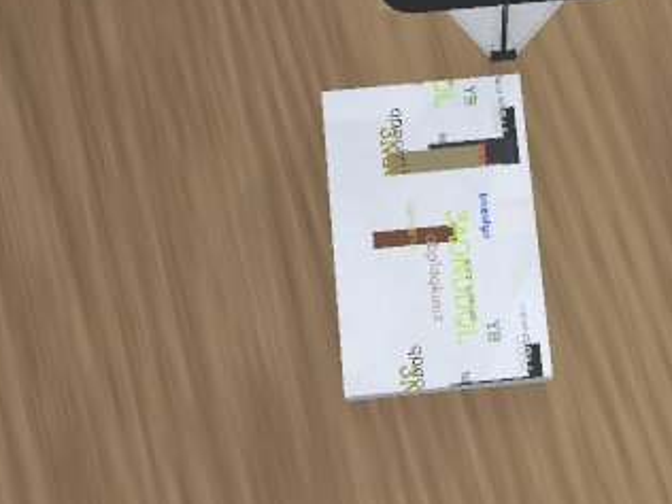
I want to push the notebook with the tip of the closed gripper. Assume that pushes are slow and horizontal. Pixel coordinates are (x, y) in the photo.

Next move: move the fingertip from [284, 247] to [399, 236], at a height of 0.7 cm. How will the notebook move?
It slides along with almost no turn.
